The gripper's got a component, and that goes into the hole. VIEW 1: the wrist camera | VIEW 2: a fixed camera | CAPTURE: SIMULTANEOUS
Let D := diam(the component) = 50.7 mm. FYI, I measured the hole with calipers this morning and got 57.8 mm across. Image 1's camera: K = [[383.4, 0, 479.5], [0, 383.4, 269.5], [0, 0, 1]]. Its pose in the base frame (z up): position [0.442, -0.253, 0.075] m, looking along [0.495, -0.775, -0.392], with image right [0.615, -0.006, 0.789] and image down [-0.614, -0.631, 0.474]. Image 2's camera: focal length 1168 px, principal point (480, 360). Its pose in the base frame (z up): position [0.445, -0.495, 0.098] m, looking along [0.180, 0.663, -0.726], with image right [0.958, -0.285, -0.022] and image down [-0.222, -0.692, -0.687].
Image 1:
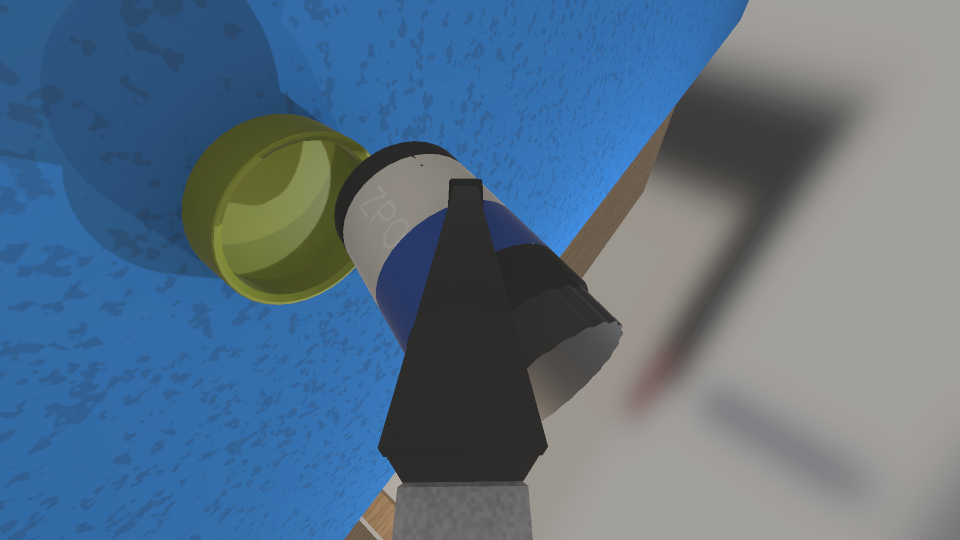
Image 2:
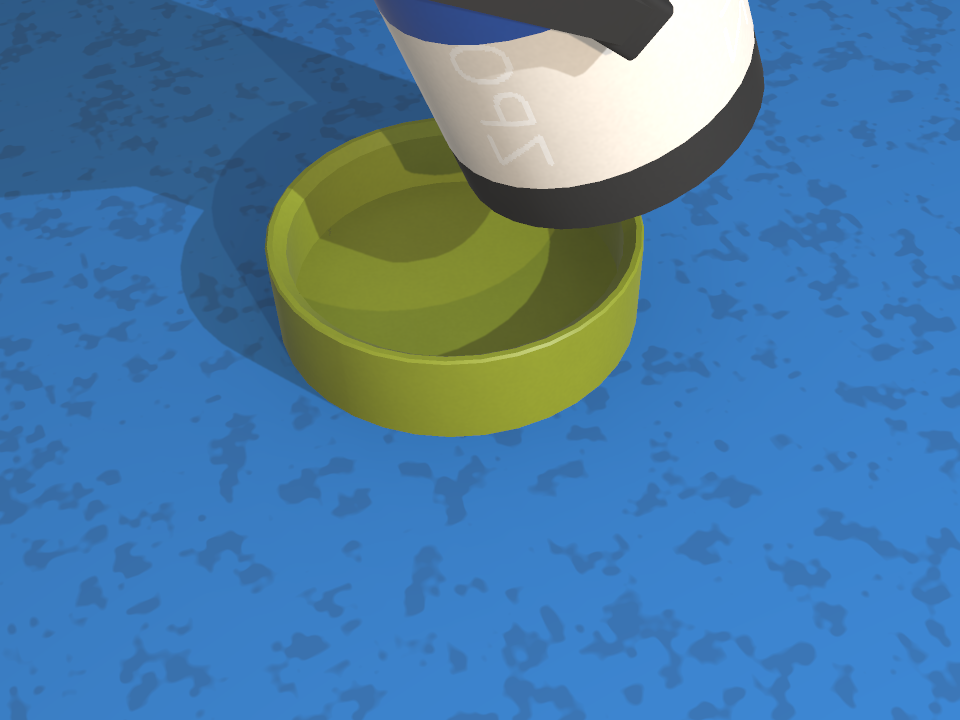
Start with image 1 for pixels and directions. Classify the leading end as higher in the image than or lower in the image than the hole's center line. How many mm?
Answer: higher, 23.0 mm
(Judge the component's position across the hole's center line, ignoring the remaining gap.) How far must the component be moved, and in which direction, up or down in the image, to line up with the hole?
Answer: 23.0 mm down
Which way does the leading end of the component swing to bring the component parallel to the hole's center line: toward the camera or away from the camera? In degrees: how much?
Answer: toward, 11.3°
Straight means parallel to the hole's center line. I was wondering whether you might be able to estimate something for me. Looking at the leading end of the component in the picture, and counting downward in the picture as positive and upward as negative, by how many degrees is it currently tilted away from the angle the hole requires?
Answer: -16.3°
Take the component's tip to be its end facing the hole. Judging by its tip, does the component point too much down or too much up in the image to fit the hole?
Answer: up
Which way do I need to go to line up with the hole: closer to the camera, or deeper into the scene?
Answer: Closer to the camera.
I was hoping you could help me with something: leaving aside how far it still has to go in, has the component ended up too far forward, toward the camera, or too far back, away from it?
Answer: back
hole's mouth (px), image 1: (314, 225)
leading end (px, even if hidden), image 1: (402, 204)
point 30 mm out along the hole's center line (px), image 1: (373, 265)
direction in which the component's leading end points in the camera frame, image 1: [-0.53, -0.64, 0.55]
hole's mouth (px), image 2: (454, 225)
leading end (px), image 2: (610, 121)
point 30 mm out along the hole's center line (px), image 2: (446, 73)
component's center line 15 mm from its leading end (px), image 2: (584, 50)
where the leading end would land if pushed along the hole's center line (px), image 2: (605, 197)
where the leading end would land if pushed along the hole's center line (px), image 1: (373, 187)
